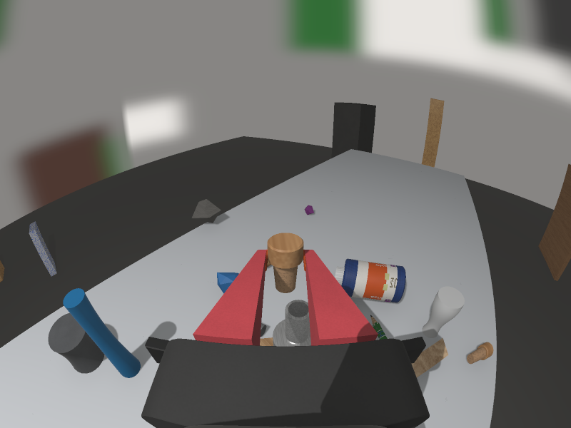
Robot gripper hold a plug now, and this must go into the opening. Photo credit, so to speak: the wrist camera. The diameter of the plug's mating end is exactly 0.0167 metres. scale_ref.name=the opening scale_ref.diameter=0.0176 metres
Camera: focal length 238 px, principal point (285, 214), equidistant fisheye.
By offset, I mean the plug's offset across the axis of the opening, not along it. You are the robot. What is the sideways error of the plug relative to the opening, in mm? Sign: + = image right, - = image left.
-10.8 mm
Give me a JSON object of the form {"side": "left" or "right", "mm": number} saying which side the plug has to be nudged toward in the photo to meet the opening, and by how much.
{"side": "right", "mm": 10.8}
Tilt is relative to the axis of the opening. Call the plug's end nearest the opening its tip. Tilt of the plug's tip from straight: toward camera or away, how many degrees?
Toward, 3°
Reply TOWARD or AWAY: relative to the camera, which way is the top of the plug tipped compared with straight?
AWAY
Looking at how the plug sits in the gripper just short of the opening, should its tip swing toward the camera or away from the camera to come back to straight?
Its tip should swing 3° away from the camera.
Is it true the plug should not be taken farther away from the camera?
No
